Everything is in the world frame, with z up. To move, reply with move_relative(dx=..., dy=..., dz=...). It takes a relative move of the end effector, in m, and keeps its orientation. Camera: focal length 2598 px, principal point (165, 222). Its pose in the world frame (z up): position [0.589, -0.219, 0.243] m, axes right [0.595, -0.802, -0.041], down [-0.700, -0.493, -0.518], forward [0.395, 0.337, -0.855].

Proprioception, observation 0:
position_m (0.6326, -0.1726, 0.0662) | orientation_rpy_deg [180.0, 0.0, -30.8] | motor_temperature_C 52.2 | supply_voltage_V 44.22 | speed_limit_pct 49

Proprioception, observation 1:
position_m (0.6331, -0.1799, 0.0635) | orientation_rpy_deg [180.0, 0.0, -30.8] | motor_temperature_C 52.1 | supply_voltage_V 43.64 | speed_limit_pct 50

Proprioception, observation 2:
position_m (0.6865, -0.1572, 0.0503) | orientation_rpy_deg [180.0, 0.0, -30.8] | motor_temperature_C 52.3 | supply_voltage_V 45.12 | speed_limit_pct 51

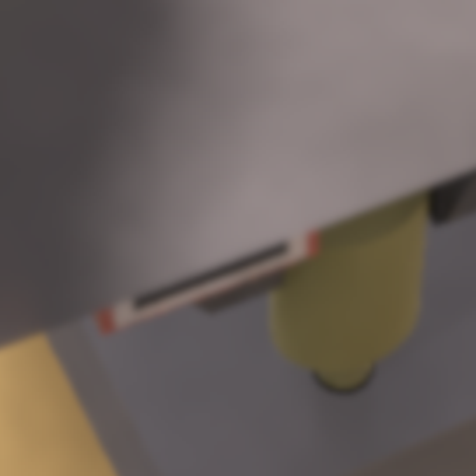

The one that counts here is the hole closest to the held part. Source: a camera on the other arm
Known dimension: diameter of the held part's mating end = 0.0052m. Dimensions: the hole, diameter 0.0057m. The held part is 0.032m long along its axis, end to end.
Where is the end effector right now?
(0.6865, -0.1572, 0.0503)
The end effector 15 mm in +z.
move_relative(dx=0.0000, dy=0.0000, dz=0.0150)
